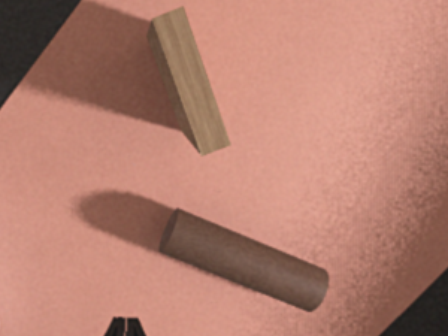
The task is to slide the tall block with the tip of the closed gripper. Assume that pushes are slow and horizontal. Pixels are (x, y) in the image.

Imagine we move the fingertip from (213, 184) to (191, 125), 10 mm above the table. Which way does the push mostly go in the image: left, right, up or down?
up

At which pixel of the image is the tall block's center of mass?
(182, 82)

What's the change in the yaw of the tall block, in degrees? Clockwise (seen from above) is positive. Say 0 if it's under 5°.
0
